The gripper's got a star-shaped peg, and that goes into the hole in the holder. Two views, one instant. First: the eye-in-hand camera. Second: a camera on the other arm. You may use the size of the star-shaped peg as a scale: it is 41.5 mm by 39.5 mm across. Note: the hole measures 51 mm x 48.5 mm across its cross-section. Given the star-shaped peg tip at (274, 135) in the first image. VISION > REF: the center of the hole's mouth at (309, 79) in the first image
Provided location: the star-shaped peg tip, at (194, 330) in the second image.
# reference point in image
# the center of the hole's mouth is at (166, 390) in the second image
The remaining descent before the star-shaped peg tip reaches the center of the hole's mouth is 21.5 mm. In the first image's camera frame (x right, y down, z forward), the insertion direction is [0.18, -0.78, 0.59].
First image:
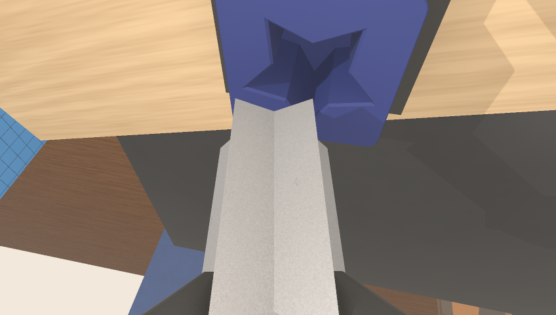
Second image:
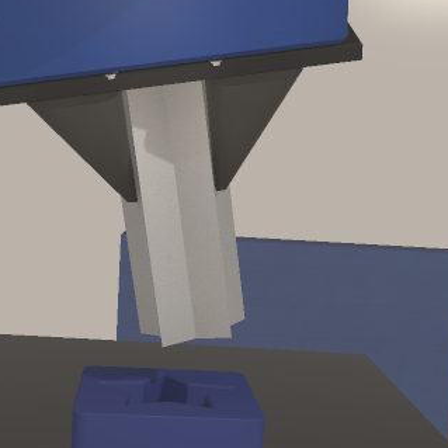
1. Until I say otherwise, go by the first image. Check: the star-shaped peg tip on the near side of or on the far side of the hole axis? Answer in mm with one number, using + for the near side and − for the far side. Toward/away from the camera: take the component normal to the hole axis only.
-11.5

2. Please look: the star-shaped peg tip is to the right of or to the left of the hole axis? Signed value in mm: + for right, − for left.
-8.4

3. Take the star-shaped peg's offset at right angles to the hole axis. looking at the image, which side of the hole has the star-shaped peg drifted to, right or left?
left

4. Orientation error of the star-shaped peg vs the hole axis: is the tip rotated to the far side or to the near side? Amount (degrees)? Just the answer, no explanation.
Far side, 5 deg

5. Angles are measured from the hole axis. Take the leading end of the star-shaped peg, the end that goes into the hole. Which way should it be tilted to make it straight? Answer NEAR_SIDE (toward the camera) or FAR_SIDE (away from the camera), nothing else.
NEAR_SIDE
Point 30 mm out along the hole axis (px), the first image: (298, 138)
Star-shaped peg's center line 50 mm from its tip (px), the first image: (273, 267)
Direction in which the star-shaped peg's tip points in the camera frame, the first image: [-0.01, -0.76, 0.65]
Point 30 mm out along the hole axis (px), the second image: (171, 312)
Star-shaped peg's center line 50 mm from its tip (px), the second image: (177, 201)
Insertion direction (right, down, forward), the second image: [-0.06, 0.98, 0.17]
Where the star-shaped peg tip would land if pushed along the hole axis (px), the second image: (190, 384)
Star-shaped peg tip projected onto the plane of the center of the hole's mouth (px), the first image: (283, 96)

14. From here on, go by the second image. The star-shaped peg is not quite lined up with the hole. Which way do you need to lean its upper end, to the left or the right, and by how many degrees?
To the right, 10°

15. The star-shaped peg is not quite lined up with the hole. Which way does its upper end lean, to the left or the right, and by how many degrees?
To the left, 10°
